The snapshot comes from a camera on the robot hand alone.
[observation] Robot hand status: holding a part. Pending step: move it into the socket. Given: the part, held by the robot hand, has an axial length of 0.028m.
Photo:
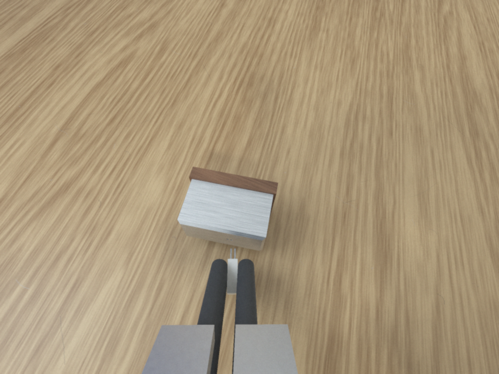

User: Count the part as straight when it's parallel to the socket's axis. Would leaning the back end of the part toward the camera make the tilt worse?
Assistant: Yes

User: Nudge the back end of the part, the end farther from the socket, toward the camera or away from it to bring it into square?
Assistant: Away from it

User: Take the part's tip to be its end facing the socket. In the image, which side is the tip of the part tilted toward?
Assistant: Left

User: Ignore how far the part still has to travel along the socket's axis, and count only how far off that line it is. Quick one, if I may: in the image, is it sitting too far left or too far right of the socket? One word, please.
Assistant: right
